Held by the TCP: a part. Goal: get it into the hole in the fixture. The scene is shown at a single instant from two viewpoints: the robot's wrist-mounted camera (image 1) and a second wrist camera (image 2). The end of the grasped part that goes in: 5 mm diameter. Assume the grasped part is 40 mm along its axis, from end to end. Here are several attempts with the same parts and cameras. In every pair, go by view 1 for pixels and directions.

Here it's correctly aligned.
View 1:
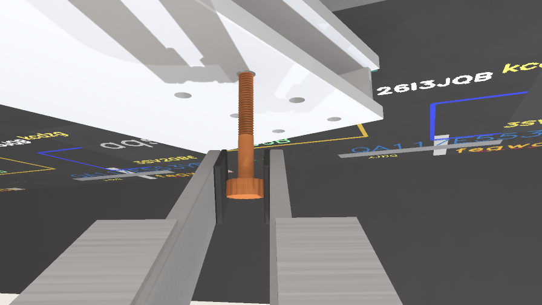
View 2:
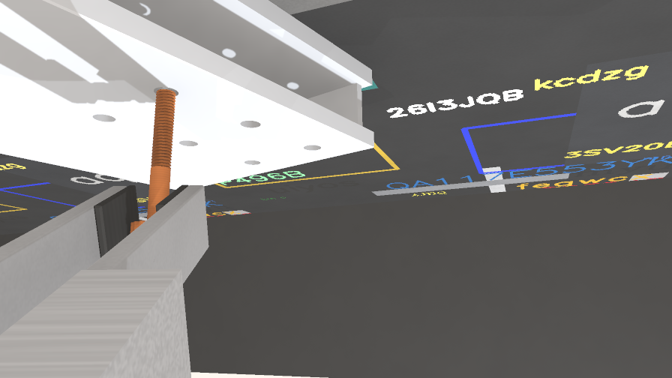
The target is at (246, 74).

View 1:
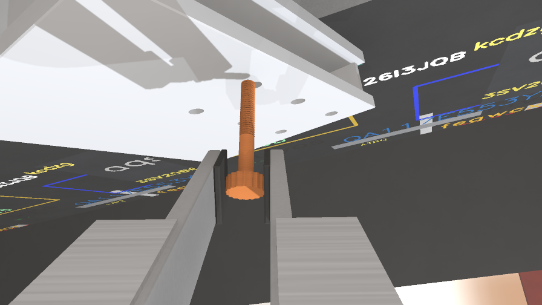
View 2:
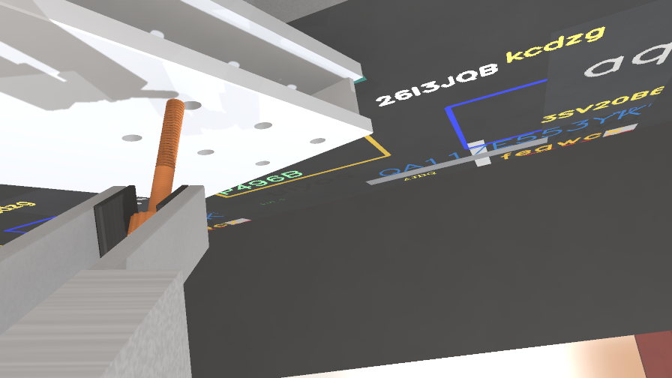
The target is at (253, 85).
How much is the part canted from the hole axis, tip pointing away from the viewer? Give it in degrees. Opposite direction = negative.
13

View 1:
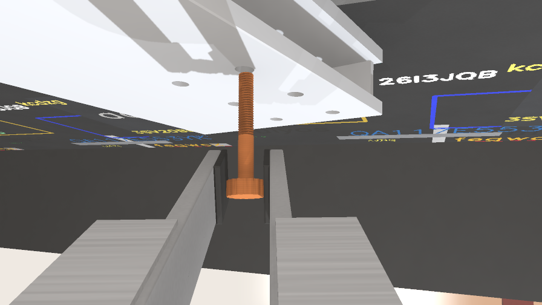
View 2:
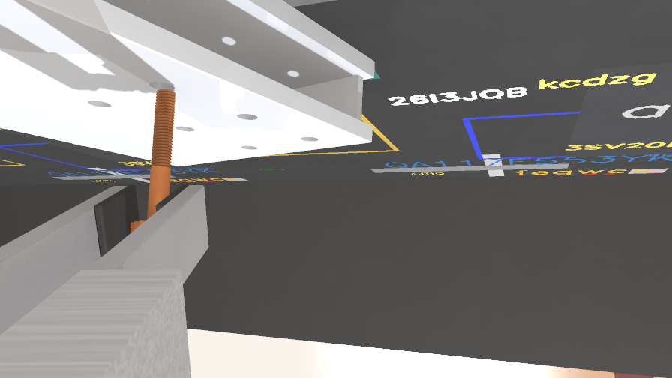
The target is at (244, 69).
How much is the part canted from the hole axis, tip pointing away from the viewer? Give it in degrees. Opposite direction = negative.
5

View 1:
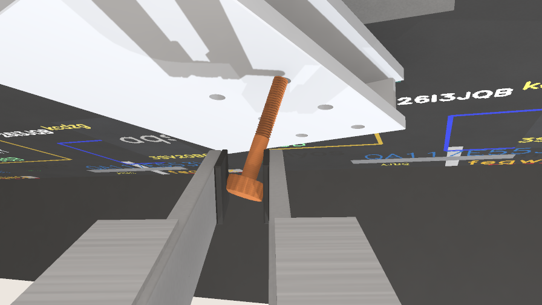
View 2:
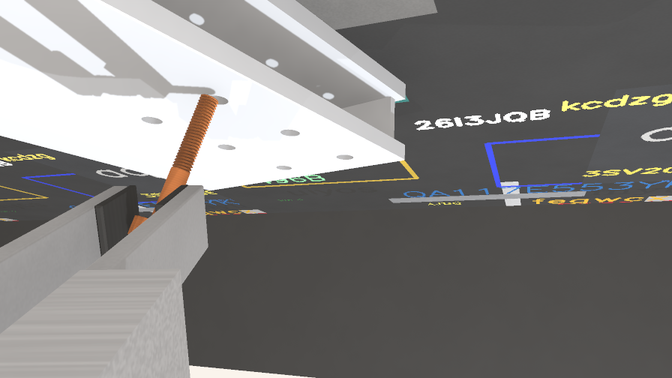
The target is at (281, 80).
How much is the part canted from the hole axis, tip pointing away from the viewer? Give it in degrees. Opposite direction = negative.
1

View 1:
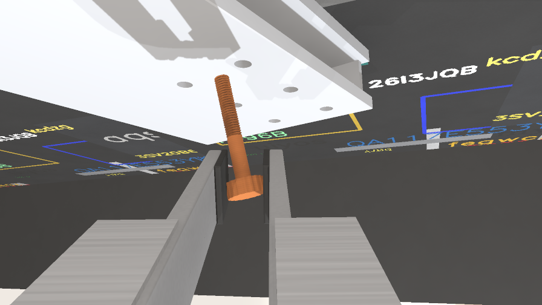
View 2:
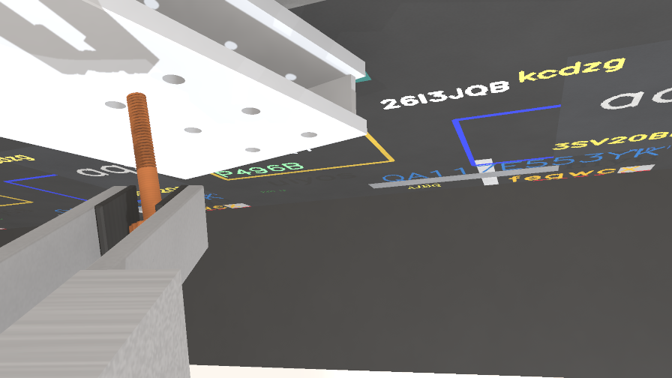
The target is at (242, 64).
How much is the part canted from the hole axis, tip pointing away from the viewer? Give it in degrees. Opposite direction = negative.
2

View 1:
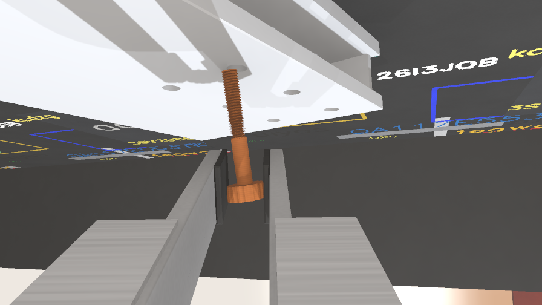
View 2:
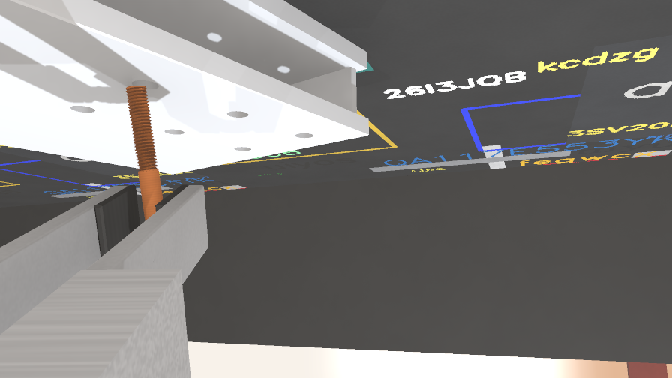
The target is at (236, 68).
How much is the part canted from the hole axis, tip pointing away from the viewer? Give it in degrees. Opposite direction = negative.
-10
